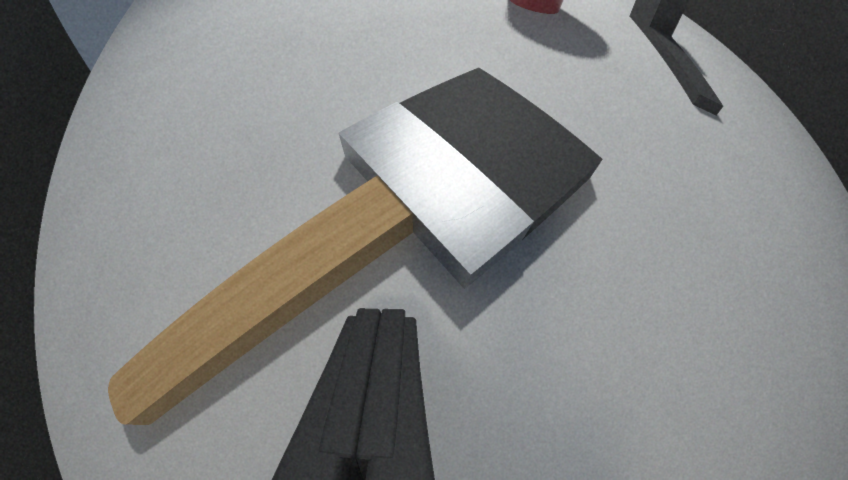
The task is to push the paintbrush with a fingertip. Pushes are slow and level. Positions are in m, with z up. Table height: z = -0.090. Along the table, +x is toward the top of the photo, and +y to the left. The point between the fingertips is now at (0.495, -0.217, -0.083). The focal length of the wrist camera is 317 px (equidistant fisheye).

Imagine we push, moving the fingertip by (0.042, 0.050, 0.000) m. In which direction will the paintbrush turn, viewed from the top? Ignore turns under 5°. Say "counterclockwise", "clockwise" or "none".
clockwise
